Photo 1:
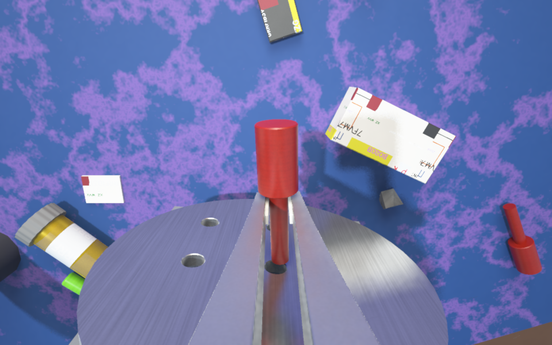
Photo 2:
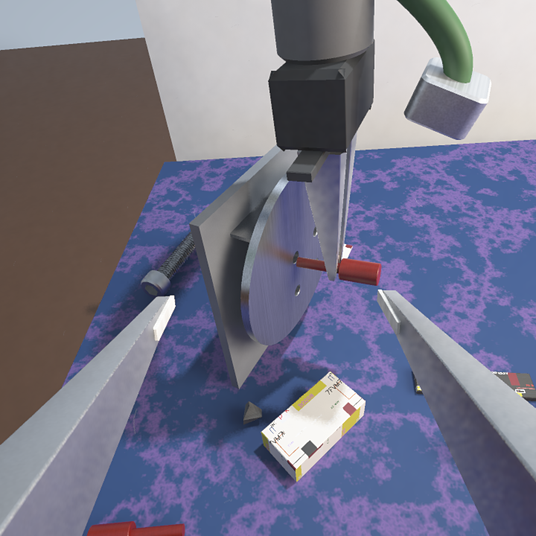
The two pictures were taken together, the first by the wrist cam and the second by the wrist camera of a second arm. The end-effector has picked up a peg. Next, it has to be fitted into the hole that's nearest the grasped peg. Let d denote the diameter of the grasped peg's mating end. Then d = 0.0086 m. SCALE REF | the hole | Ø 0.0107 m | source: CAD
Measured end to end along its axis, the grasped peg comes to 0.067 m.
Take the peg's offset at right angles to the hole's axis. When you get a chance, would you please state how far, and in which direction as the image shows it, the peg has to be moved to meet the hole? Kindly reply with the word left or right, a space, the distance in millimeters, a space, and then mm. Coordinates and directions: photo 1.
left 1.7 mm

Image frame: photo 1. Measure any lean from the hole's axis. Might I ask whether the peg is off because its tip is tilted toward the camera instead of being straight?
No

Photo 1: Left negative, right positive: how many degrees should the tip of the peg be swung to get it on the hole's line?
-7°

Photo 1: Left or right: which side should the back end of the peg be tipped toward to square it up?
Right

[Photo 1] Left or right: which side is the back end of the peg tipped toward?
Left

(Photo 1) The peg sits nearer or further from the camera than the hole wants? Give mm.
Further, 2.8 mm.

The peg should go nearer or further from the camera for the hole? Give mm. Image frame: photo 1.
Nearer, 2.8 mm.
